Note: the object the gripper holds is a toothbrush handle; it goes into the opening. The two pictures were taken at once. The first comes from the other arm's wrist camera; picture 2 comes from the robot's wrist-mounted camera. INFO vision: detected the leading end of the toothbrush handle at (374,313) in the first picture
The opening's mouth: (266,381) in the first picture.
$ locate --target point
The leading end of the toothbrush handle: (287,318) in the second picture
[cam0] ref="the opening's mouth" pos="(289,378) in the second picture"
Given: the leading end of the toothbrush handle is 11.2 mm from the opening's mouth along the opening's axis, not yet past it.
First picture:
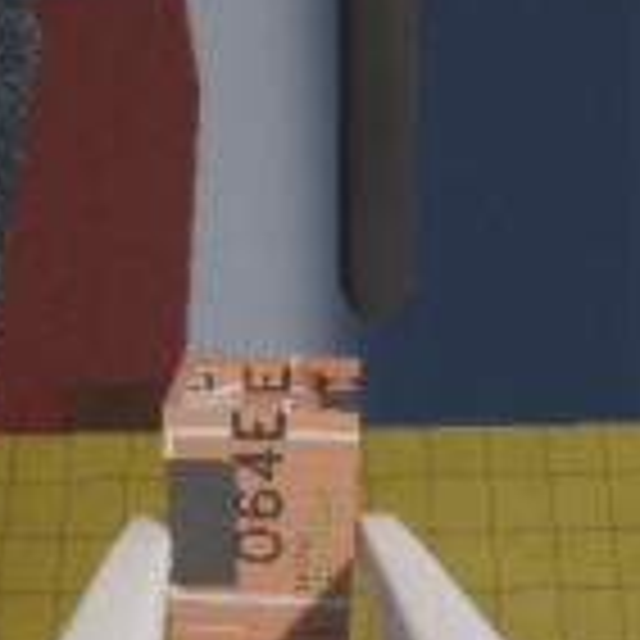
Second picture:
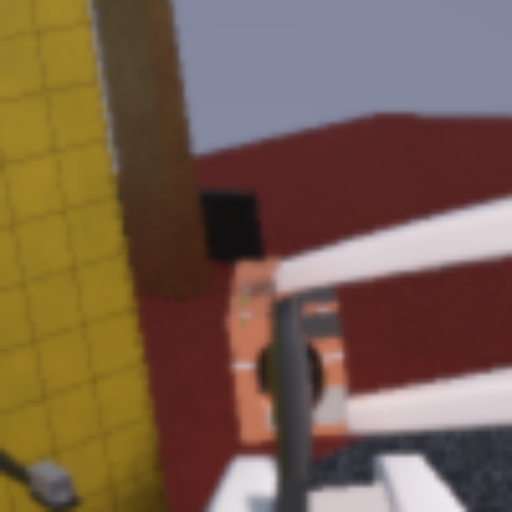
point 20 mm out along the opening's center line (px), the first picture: (266,249)
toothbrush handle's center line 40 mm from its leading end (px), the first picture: (378,32)
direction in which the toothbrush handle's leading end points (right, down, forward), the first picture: [0.02, 0.92, 0.39]
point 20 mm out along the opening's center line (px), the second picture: (291,405)
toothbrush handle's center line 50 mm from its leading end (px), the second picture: (290,389)
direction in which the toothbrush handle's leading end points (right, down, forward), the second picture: [0.01, -0.30, 0.95]
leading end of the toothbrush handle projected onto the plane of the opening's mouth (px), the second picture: (286,306)
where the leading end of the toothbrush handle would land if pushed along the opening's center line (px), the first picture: (371,385)

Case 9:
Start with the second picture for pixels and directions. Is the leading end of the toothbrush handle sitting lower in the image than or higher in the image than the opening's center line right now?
higher

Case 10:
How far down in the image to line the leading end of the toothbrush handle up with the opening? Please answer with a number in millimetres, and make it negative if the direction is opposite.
+15.6

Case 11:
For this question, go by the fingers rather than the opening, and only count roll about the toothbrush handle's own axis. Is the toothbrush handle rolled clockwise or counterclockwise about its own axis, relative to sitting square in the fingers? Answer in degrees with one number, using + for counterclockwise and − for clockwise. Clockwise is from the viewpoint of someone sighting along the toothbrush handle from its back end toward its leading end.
+4.7

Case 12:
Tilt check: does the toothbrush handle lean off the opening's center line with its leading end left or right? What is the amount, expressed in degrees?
right, 0.2 degrees

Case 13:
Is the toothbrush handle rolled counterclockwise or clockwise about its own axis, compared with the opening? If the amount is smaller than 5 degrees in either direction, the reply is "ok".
ok
